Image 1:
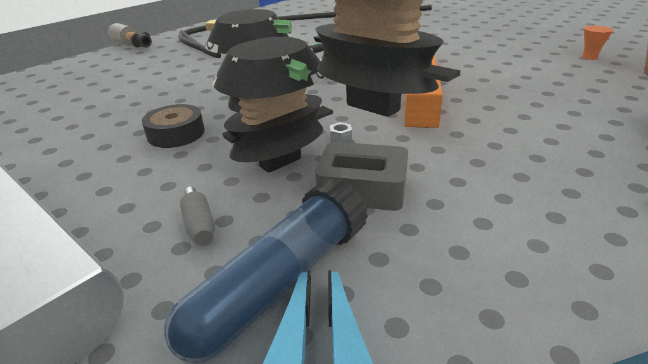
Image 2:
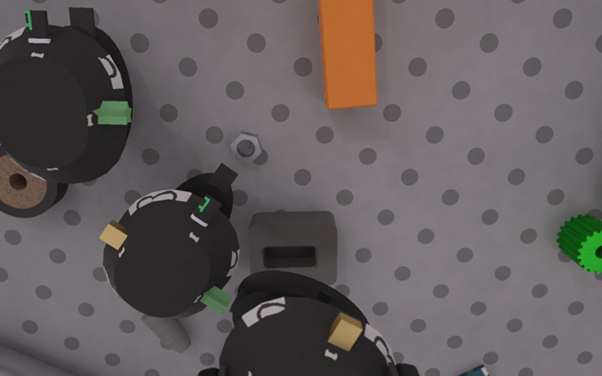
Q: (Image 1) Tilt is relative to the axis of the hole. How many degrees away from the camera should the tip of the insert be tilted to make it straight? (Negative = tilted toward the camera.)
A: 2.5°
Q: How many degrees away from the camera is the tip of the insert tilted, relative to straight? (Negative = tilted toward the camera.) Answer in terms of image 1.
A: -2.5°
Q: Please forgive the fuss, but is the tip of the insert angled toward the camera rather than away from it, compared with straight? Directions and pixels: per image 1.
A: Yes
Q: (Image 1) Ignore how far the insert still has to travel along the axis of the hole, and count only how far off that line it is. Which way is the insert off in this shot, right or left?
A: It's off to the right.
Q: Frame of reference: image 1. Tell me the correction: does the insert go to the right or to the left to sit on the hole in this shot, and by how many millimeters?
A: To the left, 6.1 millimeters
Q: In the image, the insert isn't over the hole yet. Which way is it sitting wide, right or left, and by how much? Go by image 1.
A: Right, 6.1 mm
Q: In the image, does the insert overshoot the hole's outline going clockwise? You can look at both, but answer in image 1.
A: Yes.
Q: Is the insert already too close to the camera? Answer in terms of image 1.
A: Yes
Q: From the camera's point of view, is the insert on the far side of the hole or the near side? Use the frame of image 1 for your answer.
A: The near side
